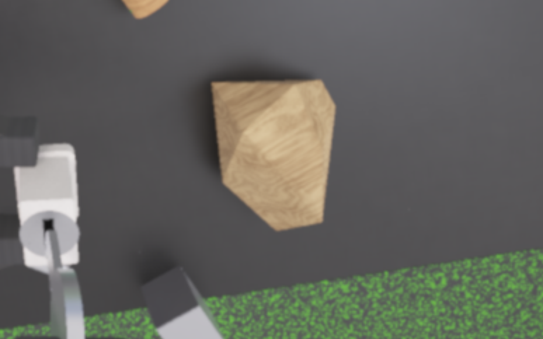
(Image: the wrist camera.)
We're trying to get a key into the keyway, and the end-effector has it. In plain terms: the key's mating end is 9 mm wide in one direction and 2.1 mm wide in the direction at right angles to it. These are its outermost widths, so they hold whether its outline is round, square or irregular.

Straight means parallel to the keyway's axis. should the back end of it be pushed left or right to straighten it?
left
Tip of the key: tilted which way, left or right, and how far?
3° to the left
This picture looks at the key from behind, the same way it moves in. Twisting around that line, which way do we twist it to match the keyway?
Counterclockwise.
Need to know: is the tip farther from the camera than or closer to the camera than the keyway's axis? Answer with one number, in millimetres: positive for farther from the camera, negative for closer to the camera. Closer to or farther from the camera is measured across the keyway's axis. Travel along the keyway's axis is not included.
-1.8
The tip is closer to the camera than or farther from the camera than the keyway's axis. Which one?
Closer
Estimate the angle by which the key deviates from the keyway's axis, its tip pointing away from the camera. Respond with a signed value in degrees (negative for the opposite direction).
1
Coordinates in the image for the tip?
x=49, y=237
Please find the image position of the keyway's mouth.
x=49, y=234
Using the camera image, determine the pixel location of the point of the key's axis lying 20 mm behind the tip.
x=58, y=294
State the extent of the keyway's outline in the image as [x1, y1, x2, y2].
[42, 218, 56, 249]
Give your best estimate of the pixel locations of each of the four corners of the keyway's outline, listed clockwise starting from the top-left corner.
x=42, y=219, x=53, y=218, x=56, y=249, x=44, y=249
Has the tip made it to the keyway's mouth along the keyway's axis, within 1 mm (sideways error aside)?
No
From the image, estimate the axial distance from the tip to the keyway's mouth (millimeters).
3.6
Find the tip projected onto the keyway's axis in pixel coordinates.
x=49, y=243
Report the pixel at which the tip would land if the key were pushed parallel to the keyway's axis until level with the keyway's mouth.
x=49, y=228
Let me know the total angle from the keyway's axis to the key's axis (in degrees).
4
